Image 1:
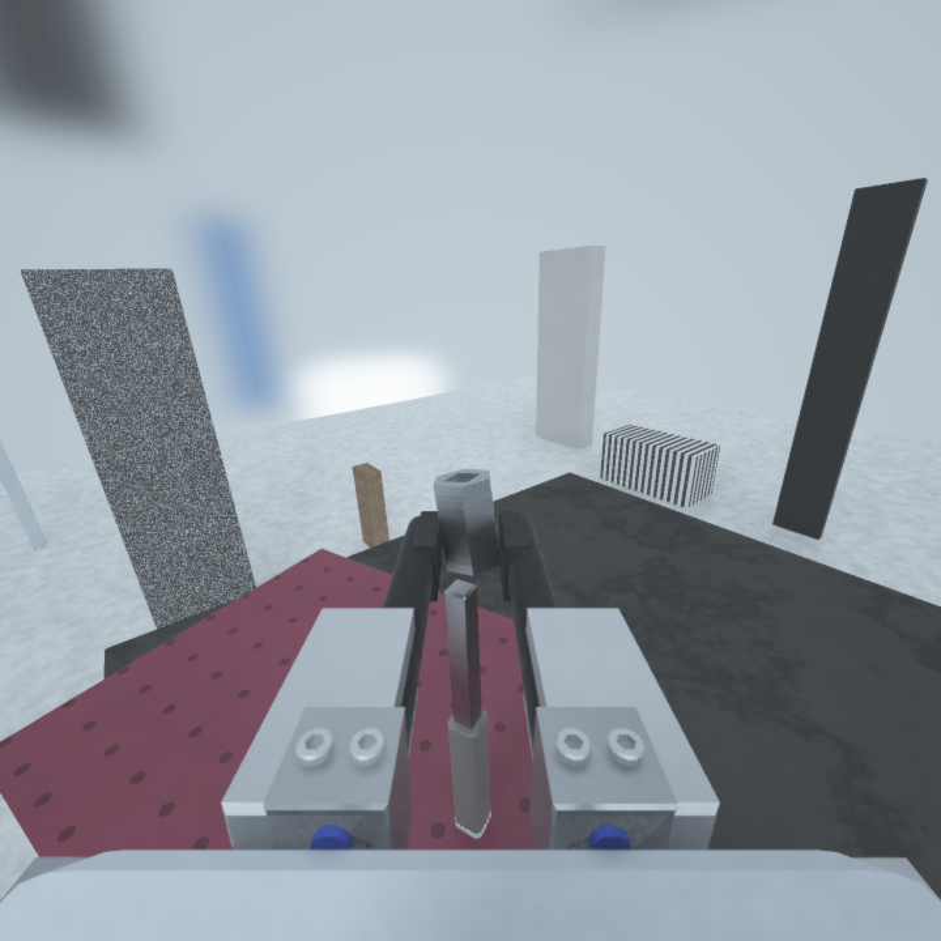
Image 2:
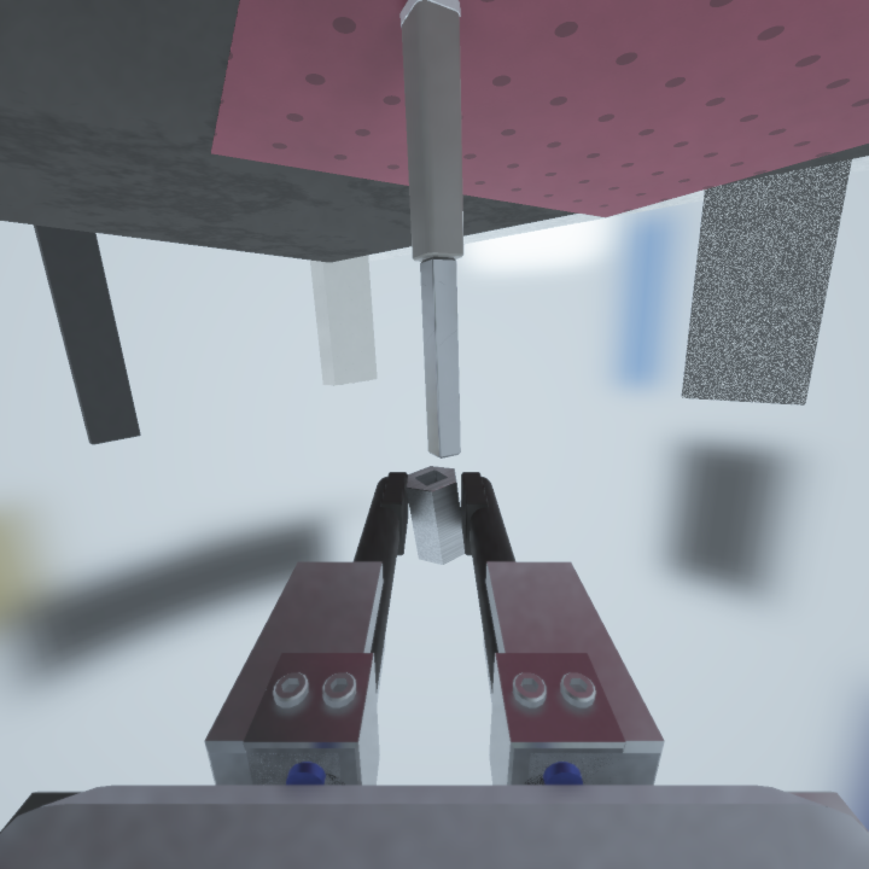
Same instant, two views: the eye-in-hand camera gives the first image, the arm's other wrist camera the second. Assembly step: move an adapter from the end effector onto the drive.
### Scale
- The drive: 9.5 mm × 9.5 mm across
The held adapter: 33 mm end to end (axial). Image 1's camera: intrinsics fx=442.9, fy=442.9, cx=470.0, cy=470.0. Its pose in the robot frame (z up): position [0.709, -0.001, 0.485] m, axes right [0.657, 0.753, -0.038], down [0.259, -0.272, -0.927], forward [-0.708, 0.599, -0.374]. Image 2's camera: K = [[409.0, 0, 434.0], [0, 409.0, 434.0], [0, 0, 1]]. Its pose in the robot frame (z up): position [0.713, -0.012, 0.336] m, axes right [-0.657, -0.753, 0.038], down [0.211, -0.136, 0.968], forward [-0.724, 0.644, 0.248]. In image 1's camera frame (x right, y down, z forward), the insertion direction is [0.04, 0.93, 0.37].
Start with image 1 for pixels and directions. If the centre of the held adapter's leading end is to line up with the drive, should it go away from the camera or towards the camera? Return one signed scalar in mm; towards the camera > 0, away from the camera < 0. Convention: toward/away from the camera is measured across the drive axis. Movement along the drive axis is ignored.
1.8
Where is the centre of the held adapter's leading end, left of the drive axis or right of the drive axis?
right
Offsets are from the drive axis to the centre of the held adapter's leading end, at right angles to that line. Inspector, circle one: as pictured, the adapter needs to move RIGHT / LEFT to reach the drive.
Left
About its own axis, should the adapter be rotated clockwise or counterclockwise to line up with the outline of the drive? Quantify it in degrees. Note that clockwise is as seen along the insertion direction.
1.5° counterclockwise
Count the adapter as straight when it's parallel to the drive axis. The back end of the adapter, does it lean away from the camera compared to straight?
Yes
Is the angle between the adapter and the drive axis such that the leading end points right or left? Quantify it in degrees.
5.2° right
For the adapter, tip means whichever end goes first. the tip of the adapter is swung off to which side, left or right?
right
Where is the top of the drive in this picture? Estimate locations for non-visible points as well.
(460, 587)
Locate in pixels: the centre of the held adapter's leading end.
(474, 561)
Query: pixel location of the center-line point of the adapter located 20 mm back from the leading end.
(466, 511)
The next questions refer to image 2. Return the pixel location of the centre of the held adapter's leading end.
(431, 477)
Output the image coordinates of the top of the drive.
(444, 454)
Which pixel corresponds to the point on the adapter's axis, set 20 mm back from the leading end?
(437, 521)
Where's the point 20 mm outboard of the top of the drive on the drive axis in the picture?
(445, 503)
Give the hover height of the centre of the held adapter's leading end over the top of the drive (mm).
9.9
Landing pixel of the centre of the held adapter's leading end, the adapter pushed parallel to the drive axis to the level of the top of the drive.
(430, 453)
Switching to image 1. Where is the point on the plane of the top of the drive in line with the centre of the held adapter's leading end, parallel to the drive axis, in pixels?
(474, 583)
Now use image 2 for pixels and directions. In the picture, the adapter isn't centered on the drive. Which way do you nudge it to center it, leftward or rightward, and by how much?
Rightward, 5.5 mm
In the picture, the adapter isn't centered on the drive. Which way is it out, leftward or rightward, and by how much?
Leftward, 5.5 mm
